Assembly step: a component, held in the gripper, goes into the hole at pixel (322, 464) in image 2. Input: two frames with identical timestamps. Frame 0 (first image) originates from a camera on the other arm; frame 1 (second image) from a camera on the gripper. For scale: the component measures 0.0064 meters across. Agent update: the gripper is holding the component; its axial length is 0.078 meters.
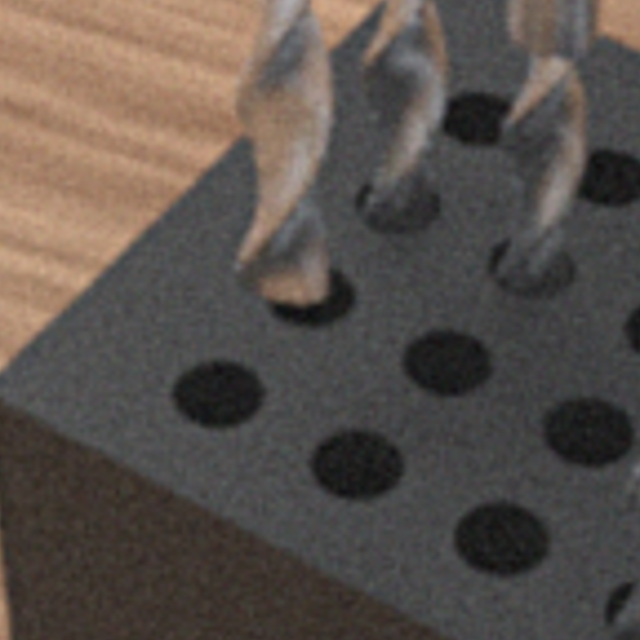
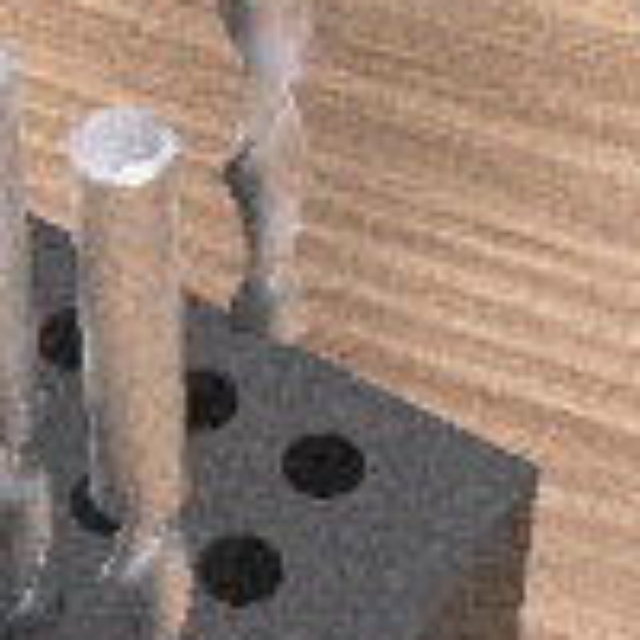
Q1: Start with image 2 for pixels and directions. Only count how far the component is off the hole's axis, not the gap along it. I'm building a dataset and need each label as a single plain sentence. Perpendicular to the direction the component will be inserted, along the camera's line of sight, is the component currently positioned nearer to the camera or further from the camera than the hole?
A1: It is positioned further from the camera.

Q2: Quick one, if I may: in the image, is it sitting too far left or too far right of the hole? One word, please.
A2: left
